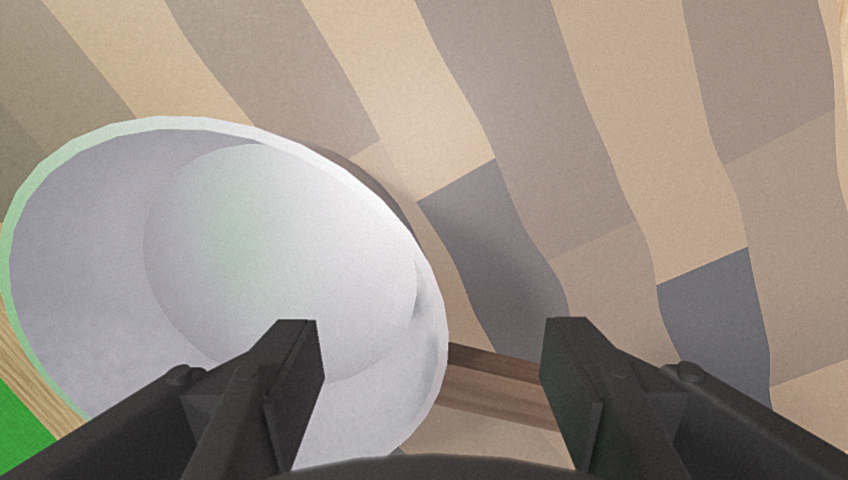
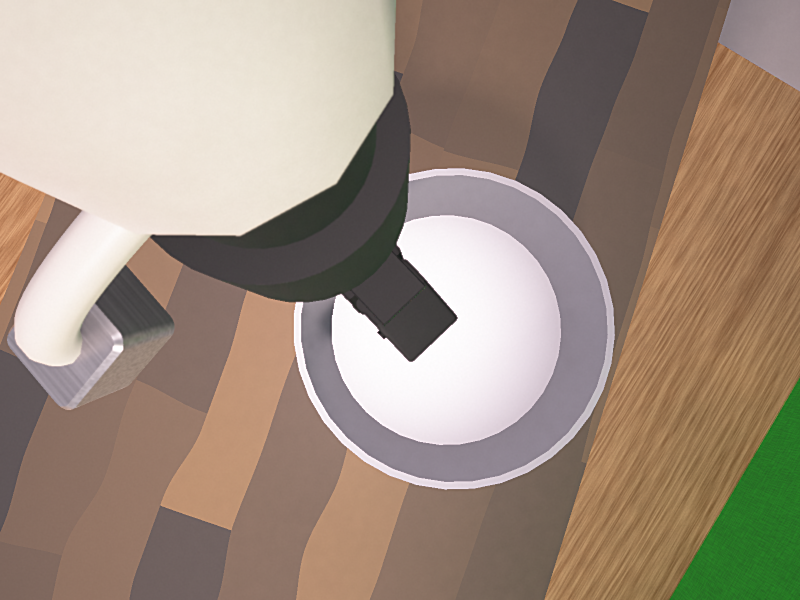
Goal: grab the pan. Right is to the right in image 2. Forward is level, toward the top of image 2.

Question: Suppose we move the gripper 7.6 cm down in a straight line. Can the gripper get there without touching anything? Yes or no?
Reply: No
